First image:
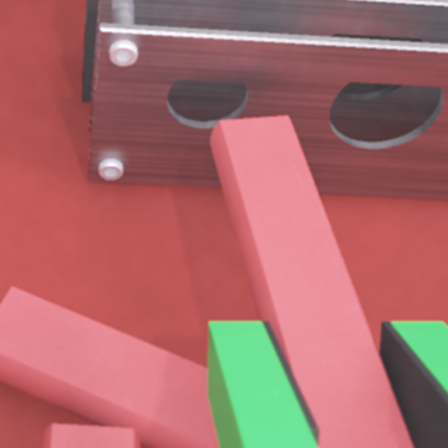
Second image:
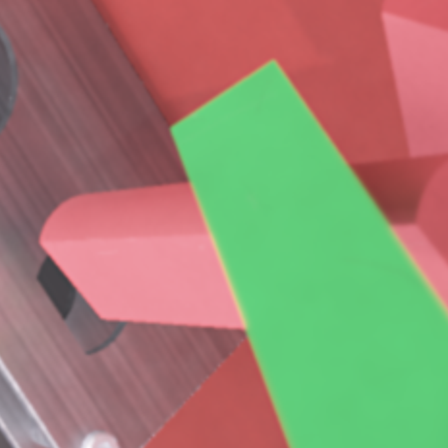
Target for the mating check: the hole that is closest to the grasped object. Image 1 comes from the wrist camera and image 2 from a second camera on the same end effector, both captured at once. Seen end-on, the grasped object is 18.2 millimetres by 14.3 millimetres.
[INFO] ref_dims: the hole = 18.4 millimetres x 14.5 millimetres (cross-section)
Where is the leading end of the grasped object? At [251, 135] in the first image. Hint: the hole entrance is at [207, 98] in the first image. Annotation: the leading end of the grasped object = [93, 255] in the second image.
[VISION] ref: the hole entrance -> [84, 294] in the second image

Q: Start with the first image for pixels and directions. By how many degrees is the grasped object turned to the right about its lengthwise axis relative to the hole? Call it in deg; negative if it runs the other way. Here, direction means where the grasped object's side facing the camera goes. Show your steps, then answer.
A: Across its tip, its midline runs from [210, 138] to [291, 132]
Matched to the hole, that would run from [210, 136] to [290, 134]
So it's rolled about 4° to the left
=> -4

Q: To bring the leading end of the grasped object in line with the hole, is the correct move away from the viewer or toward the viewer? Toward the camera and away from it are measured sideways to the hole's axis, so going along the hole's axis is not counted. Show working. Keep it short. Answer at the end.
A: The first image: tip at [251, 135], hole at [207, 98]
The second image: tip at [93, 255], hole at [84, 294]
Let g be the gap along the axis, d the offset away from the first image's camera, and s the offset to the right in the first image
s ≈ 8.4 mm
In the first image it looks 9.3 mm out along the axis: 0.66 g + 0.75 d - 0.02 s = 9.3
In the second image it looks -5.8 mm across the axis (down is positive): -0.9 d - 0.43 s = -5.8
Solving: g = 11.6 mm, d = 2.4 mm
=> Toward

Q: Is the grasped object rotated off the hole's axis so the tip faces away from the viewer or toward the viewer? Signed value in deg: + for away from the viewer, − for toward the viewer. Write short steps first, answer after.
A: If it were straight, the grasped object would be seen about 45° from end-on
It's seen about 46° from end-on
Its back end leans 46 - 45 = 1° away from the viewer, so its tip points toward the viewer
=> -1

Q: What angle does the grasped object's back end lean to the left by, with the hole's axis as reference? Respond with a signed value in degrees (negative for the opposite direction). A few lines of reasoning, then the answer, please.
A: Tip at [251, 135]
50 mm back along its center line: [313, 328]
If it were straight, that would be at [283, 329]
The difference has a component of 30.3 px to the right
At about 5.7 px/mm, that's 30.3 / 5.7 = 5.3 mm
Its back end leans asin(5.3 / 50) = 6° that way, so its tip points to the left
=> -6

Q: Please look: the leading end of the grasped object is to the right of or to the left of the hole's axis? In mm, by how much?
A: 8.4 mm right
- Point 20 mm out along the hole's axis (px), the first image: [214, 161]
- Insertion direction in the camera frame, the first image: [0.00, -0.71, 0.70]
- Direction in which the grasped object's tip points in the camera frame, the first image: [-0.11, -0.71, 0.69]
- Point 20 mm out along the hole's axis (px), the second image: [154, 308]
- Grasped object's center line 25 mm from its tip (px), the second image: [179, 254]
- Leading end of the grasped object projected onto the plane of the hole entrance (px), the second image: [55, 250]
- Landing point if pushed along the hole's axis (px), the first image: [245, 100]

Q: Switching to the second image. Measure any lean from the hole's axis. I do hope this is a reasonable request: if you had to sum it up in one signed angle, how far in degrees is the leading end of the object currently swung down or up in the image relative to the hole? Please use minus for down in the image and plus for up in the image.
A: -4°

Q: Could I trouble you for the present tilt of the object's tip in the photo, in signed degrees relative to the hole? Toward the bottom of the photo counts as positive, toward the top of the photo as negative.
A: +4°
